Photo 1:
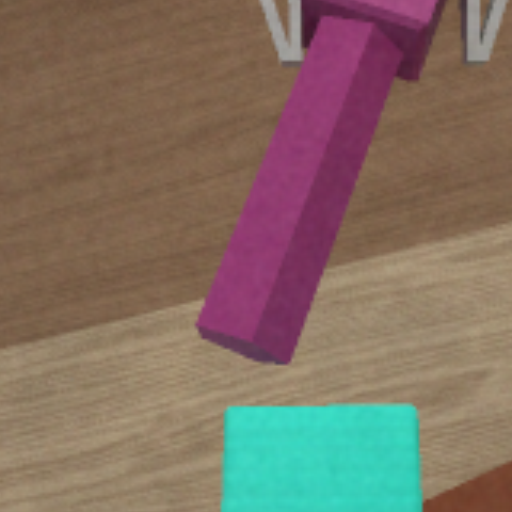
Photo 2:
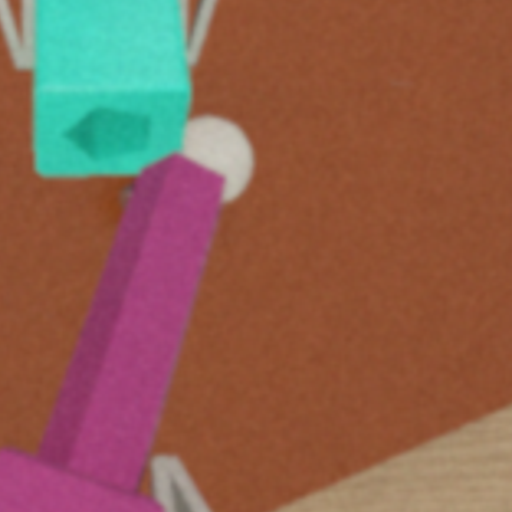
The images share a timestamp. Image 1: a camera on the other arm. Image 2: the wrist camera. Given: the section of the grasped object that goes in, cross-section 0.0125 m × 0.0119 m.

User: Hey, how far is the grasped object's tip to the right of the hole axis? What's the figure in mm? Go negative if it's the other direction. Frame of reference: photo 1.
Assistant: -10.0

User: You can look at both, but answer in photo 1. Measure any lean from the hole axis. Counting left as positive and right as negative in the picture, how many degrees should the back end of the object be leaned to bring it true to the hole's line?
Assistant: 20.3°

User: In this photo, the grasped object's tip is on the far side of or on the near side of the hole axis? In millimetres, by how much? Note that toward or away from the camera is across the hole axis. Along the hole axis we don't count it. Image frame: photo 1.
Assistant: 0.0 mm
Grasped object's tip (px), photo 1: [238, 346]
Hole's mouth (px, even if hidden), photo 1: [321, 419]
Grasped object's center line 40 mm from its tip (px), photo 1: [347, 68]
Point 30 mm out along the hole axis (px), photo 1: [319, 180]
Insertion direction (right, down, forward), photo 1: [0.01, 0.89, -0.46]
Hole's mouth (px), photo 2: [110, 134]
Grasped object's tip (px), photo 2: [186, 181]
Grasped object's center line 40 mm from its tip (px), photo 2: [95, 461]
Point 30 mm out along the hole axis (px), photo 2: [121, 331]
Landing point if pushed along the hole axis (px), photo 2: [180, 131]
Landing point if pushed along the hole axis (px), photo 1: [236, 419]

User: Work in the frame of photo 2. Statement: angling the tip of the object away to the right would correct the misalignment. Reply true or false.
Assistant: false

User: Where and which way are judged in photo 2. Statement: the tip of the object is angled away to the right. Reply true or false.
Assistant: true
